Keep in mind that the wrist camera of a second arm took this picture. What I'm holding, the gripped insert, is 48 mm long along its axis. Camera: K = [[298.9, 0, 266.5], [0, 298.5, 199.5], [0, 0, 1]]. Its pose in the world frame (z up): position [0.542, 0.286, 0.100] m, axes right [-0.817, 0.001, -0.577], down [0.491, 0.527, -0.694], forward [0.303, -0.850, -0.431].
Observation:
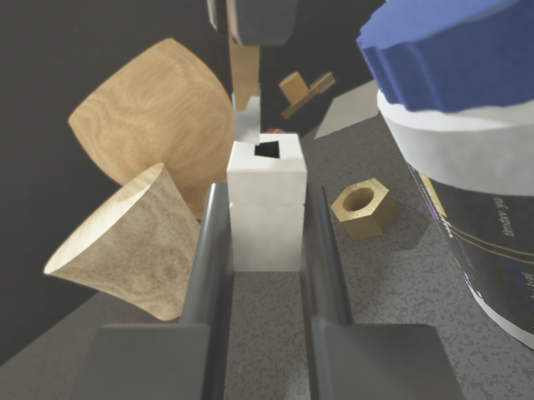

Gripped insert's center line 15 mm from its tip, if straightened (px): (245, 59)
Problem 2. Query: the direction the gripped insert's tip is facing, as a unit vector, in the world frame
[0.59, -0.05, -0.81]
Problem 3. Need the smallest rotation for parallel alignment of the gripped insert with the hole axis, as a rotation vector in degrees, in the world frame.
[2, 1, 2]
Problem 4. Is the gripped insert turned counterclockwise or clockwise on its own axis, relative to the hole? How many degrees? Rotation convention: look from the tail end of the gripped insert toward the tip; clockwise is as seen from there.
0 degrees
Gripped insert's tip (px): (247, 135)
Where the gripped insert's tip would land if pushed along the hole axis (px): (248, 149)
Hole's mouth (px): (267, 149)
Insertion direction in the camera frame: [0.00, 0.85, 0.52]
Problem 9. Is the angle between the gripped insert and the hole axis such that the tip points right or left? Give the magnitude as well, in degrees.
Left, 1 degree
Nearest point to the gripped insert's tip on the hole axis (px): (267, 135)
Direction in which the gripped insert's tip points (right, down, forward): [-0.02, 0.82, 0.57]
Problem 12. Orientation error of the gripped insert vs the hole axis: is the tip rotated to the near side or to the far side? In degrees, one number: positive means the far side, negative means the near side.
3
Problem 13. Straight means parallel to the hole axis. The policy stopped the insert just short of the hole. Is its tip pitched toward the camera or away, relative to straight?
Its tip is pitched away from the camera.
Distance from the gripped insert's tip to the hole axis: 4.1 mm
